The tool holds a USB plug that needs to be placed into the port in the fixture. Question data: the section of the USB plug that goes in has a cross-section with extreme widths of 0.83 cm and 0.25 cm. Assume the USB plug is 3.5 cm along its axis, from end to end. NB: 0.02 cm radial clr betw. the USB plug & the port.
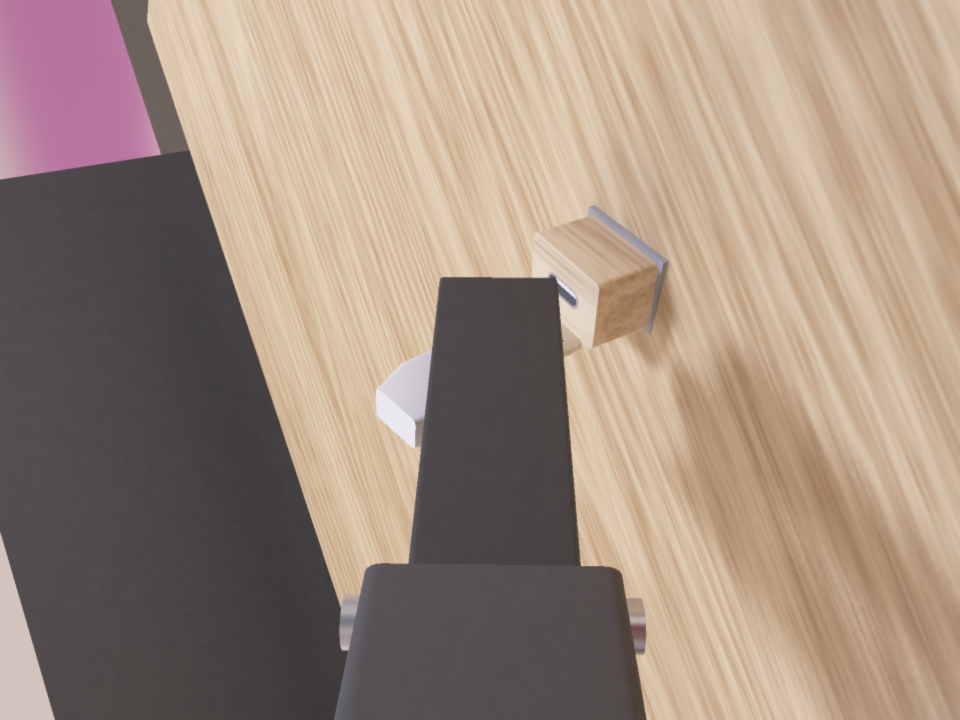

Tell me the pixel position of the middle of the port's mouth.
(562,290)

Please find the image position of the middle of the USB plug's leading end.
(564,334)

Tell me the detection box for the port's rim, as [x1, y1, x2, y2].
[549, 274, 576, 306]

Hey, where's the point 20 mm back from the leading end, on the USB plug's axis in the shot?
(473,379)

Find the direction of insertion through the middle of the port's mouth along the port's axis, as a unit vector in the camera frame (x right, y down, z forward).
[0.87, -0.32, 0.39]

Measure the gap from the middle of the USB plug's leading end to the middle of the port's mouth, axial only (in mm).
7.3

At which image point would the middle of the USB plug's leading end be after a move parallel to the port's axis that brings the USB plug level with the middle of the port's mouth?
(600,320)

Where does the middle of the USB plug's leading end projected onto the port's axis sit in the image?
(528,302)

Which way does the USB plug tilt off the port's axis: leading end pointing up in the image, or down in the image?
up

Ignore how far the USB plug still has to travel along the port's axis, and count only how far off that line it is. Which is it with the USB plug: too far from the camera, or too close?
Too close to the camera, 8.5 mm.

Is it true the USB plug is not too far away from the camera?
Yes

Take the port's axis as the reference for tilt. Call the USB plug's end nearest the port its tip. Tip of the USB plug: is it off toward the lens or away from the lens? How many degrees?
Away from the lens, 11°
